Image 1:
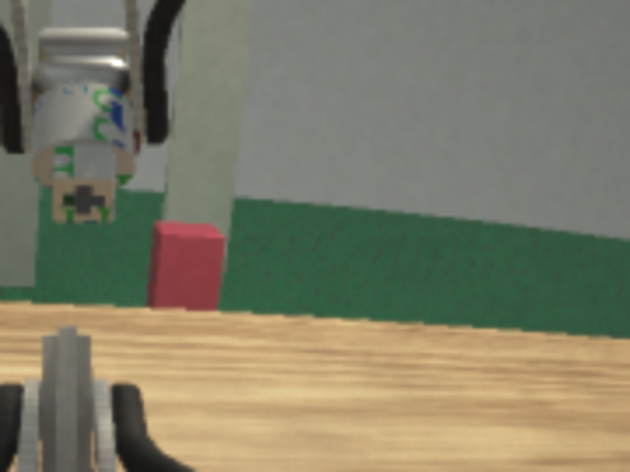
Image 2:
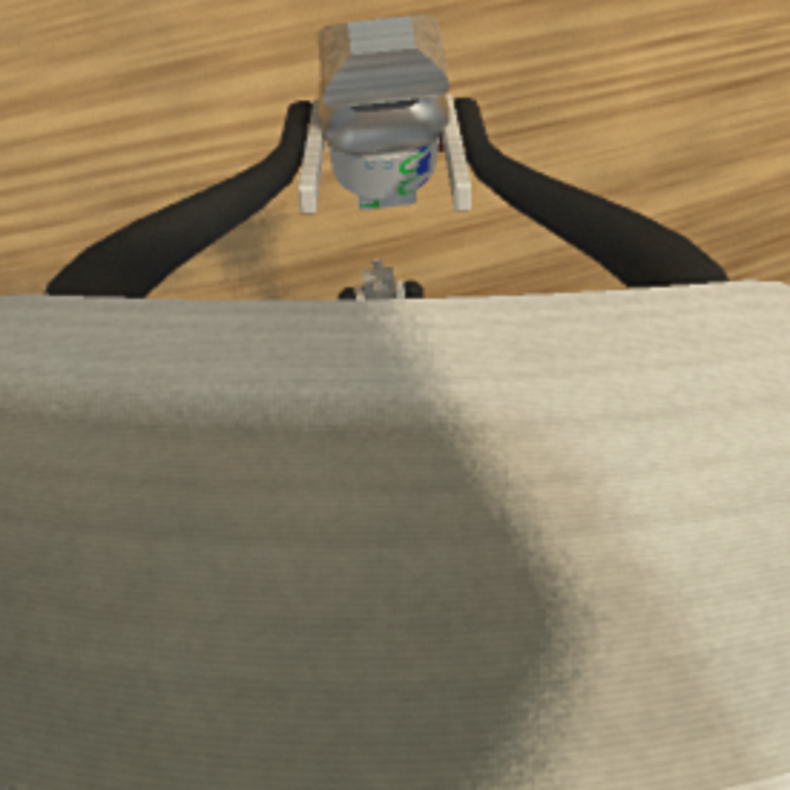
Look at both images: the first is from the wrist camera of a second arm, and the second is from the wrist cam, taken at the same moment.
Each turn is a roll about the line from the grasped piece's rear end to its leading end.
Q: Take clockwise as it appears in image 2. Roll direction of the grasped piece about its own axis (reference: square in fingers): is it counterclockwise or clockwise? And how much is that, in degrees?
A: counterclockwise, 6°
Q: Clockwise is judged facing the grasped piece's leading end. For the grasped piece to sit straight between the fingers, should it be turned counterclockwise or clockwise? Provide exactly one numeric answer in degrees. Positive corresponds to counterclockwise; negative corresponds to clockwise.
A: 6
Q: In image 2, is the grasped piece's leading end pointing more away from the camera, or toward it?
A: away
